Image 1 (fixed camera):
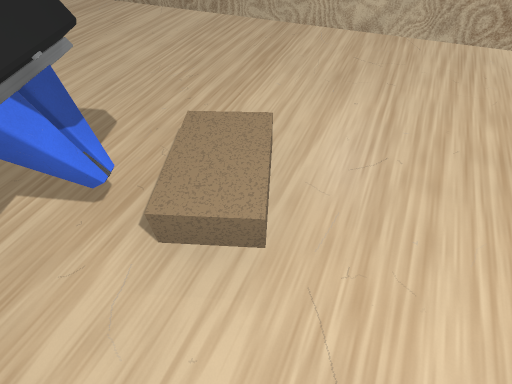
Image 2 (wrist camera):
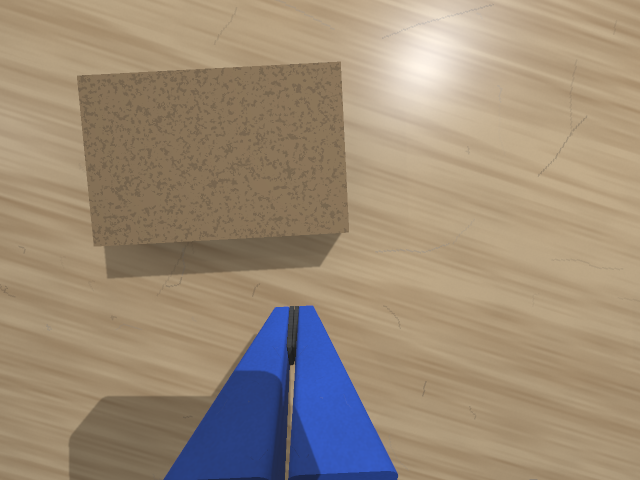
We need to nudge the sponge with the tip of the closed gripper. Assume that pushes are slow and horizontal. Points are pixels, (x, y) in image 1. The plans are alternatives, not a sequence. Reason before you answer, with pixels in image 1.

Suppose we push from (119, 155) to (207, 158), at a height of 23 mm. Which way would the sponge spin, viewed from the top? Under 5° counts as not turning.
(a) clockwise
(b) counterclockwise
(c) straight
Center of mass: (221, 170)
Looking along the push, its line passes 1 mm left of the center of mass.
That leaves almost no lever to turn it.
Answer: c

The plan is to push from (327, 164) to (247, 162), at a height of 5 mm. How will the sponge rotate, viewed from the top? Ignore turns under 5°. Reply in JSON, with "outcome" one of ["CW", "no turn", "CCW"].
Center of mass: (221, 170)
Looking along the push, its line passes 19 mm right of the center of mass.
Pushing on the right turns it counterclockwise.
Answer: {"outcome": "CCW"}
